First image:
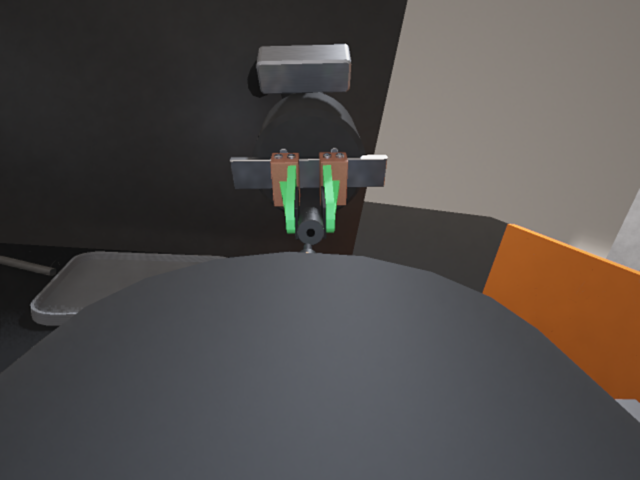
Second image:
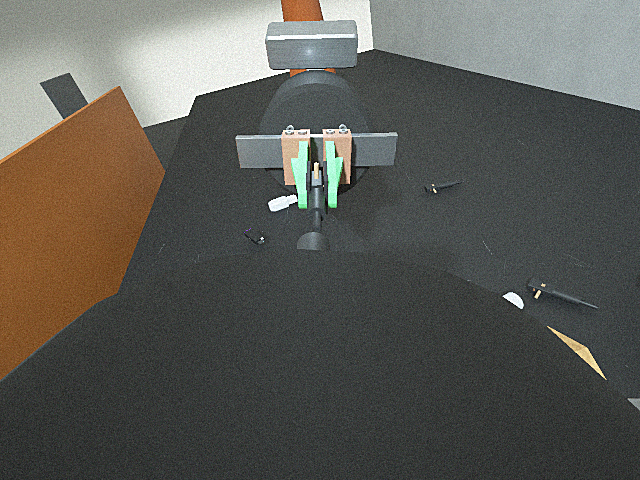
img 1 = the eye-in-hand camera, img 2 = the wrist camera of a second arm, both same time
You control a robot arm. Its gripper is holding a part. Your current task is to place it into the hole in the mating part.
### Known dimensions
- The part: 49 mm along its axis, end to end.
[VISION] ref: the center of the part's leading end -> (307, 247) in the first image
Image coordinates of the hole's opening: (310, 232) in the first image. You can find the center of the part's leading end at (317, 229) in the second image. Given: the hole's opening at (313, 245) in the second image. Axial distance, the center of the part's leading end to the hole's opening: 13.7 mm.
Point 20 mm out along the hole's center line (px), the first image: (311, 248)
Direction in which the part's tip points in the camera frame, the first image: [-0.03, -0.35, 0.94]
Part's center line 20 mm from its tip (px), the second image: (316, 206)
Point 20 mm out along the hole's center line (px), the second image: (313, 218)
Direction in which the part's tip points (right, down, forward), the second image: [0.01, 0.58, -0.81]
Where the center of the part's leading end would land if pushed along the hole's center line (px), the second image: (317, 248)
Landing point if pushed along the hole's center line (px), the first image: (307, 236)

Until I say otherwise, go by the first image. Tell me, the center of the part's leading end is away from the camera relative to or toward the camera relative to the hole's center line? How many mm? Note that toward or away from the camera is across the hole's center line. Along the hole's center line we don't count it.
1.8 mm away
